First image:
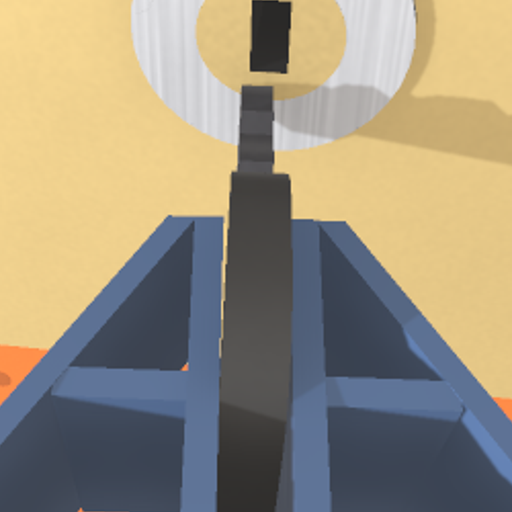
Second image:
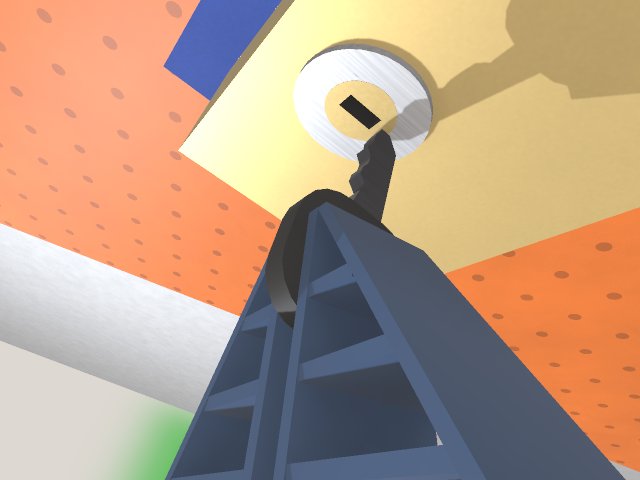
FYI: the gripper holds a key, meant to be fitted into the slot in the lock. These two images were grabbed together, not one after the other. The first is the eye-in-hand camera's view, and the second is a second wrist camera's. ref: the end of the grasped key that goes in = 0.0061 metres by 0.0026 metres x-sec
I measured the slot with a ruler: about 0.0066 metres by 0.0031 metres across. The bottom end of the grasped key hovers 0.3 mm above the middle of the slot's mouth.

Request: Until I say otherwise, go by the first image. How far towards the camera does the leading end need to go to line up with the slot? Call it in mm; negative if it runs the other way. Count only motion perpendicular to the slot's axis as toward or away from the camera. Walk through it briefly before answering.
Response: The first image: leading end at (256,95), slot at (270,37)
The second image: leading end at (380,136), slot at (360,112)
Let g be the gap along the axis, d the offset away from the first image's camera, and s the offset to the right in the first image
s ≈ -0.3 mm
In the first image it looks 4.8 mm out along the axis: 0.53 g + 0.85 d = 4.8
In the second image it looks 4.6 mm across the axis (right is positive): 0.86 d + 0.52 s = 4.6
Solving: g = 0.2 mm, d = 5.5 mm
Final answer: 5.5
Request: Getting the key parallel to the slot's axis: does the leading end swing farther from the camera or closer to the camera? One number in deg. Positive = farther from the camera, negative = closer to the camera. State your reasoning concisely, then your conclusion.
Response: Leading end at (256,95)
30 mm back along its center line: (249,367)
If it were straight, that would be at (206,367)
The difference has a component of 5.6 px closer to the camera
At about 10.15 px/mm, that's 5.6 / 10.15 = 0.6 mm
Its back end leans asin(0.6 / 30) = 1° that way, so its leading end points farther from the camera
Final answer: -1
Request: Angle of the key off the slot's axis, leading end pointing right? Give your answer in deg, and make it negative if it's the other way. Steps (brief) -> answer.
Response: Leading end at (256,95)
30 mm back along its center line: (249,367)
If it were straight, that would be at (206,367)
The difference has a component of 42.2 px right
At about 15.87 px/mm, that's 42.2 / 15.87 = 2.7 mm
Its back end leans asin(2.7 / 30) = 5° that way, so its leading end points left
Final answer: -5
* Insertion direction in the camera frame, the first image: [0.16, -0.71, 0.69]
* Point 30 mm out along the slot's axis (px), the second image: (303,263)
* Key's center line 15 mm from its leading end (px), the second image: (363,199)
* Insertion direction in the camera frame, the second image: [0.29, -0.79, 0.54]
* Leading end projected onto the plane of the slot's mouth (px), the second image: (380,135)
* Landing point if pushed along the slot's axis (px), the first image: (256,93)
